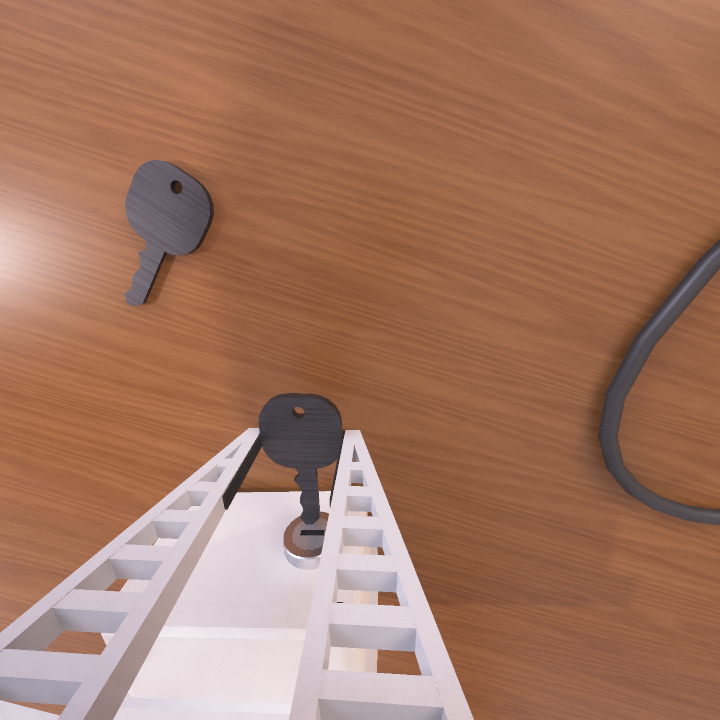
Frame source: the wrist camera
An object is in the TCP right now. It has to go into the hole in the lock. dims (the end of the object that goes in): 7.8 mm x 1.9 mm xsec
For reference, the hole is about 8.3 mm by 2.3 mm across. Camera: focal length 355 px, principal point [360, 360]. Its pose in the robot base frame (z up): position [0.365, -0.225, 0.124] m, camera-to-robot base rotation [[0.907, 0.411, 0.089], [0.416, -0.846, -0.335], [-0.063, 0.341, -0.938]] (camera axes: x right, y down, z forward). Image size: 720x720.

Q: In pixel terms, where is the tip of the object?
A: [309, 522]
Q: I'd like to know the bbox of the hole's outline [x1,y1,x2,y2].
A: [299, 529, 324, 535]
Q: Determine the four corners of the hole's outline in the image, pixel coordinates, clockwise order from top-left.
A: [301, 530], [324, 529], [323, 535], [299, 535]
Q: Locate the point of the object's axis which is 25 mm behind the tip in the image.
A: [304, 464]
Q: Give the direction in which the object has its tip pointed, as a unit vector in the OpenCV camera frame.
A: [0.02, 0.93, 0.36]
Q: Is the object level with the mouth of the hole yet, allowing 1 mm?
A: yes
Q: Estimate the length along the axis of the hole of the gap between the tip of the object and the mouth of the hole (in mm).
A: 0.2
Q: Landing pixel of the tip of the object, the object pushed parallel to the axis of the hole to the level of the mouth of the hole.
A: [309, 522]
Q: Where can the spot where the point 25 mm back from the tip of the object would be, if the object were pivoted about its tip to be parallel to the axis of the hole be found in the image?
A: [300, 463]
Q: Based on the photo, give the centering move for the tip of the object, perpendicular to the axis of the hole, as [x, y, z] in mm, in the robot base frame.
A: [1.6, 0.9, 4.3]
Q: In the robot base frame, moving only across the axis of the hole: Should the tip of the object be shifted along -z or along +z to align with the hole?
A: +z
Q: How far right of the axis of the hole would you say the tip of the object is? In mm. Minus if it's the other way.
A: -0.5
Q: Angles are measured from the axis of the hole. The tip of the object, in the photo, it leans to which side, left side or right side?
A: left
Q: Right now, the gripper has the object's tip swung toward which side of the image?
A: Left
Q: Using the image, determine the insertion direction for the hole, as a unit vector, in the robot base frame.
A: [0.48, -0.88, 0.00]
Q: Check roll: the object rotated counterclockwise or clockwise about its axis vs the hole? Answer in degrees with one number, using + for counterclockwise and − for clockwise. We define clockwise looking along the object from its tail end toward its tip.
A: 0
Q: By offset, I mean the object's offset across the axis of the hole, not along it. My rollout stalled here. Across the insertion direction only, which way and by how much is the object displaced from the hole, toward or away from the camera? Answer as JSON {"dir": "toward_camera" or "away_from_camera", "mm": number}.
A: {"dir": "away_from_camera", "mm": 4.7}
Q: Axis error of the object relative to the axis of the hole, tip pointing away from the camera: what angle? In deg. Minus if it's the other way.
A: +2
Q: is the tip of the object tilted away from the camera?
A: yes
